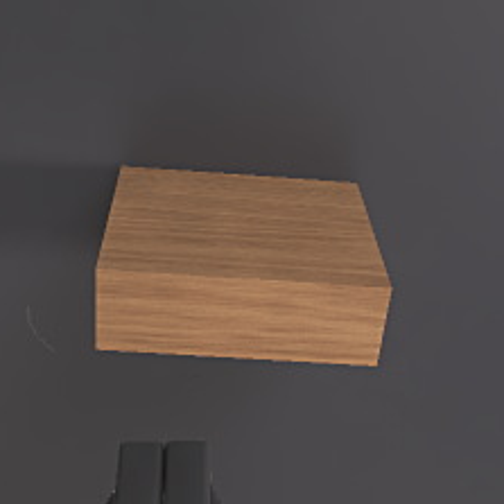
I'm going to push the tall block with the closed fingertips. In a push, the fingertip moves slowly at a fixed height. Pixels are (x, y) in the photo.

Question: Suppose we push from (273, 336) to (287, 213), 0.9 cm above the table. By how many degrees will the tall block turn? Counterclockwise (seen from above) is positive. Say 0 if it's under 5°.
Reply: 32
